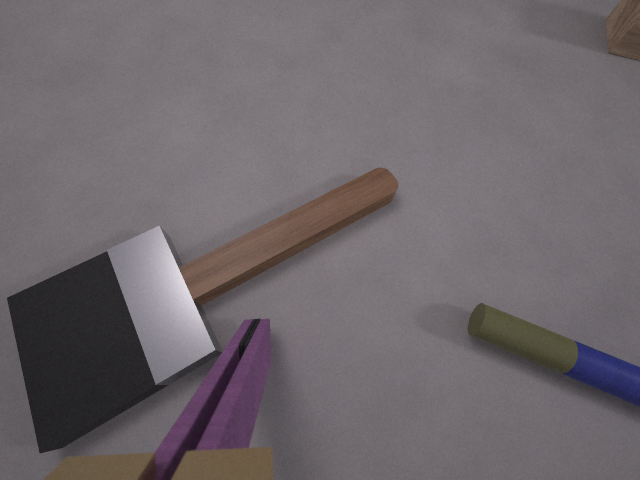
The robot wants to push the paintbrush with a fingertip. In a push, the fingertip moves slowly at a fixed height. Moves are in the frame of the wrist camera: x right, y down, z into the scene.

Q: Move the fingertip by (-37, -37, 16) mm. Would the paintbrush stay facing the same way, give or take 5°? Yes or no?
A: No
